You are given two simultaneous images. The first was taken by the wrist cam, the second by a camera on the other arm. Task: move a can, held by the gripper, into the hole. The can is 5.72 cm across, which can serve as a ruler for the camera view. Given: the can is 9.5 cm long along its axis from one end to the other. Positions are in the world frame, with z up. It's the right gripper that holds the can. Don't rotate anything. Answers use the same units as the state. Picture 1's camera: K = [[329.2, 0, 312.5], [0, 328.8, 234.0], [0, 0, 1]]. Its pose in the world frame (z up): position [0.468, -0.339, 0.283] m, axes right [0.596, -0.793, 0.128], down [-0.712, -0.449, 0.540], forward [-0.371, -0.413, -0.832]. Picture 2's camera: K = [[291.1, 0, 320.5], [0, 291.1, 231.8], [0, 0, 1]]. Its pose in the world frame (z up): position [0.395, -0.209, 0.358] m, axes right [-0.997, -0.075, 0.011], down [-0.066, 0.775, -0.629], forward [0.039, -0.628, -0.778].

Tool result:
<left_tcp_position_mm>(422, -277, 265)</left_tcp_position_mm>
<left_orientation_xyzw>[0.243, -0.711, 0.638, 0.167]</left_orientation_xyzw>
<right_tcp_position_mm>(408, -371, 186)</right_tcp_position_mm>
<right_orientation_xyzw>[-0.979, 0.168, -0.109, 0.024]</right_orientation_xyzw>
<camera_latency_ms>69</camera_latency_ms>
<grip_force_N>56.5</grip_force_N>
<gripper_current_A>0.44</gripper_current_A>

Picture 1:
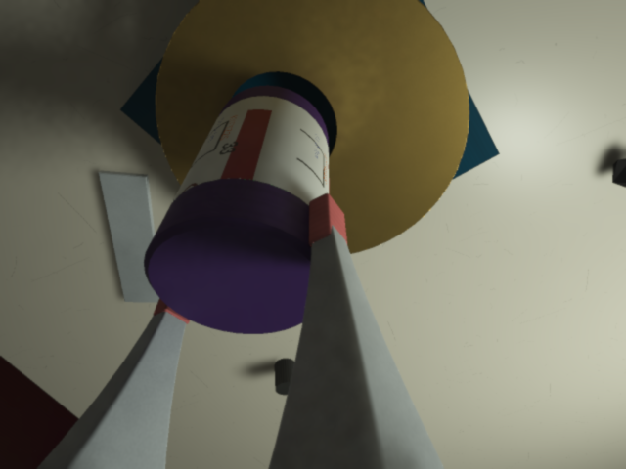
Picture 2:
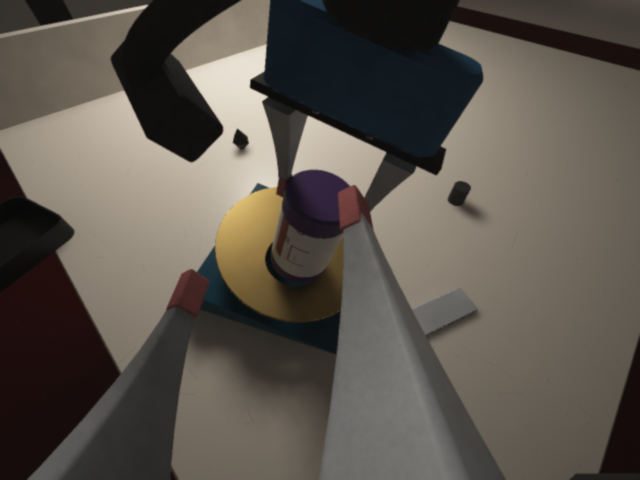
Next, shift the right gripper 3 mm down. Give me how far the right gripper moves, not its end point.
(0, 0, -3)
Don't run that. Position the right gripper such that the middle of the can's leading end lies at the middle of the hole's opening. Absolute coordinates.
(414, -373, 181)
